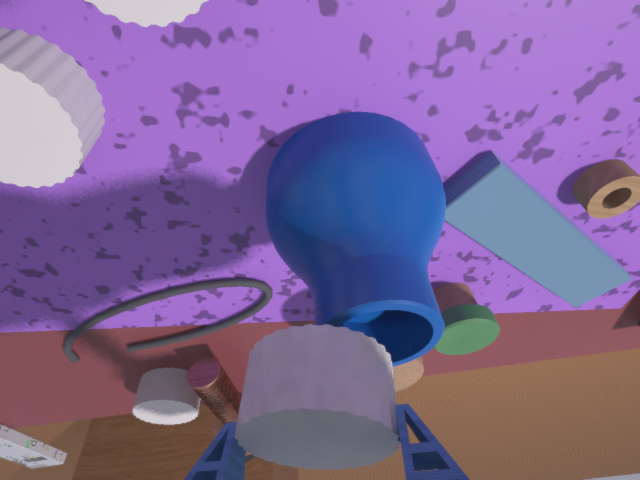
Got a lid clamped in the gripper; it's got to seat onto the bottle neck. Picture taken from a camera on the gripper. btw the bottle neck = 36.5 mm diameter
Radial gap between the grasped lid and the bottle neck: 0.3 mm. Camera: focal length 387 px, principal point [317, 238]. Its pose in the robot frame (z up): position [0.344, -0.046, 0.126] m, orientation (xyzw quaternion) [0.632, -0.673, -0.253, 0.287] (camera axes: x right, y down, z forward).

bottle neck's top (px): [380, 340]
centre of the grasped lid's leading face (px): [320, 365]
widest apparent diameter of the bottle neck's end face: 125 px
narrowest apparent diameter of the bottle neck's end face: 63 px
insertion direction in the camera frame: [-0.07, -0.70, 0.71]
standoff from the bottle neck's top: 3 mm
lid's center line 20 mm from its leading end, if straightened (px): [325, 439]
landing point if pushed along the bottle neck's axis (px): [319, 355]
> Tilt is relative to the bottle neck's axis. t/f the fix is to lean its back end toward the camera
false
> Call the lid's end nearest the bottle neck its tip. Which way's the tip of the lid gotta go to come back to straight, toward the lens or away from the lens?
Toward
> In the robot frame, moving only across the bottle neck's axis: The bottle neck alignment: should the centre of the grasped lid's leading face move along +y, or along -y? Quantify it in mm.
-y, 18 mm
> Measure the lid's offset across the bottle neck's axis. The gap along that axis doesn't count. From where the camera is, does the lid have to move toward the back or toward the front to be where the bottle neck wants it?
front
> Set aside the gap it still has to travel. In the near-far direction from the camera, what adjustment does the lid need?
Move it nearer the camera.
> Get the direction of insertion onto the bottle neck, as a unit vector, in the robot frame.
[0.00, 0.00, -1.00]
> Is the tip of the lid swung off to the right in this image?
Yes.
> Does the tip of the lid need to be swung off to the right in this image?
No.
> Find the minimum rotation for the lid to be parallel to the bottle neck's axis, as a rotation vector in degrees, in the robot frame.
[6, -2, 0]
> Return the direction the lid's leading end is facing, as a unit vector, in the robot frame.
[-0.03, -0.11, -0.99]
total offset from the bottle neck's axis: 19 mm
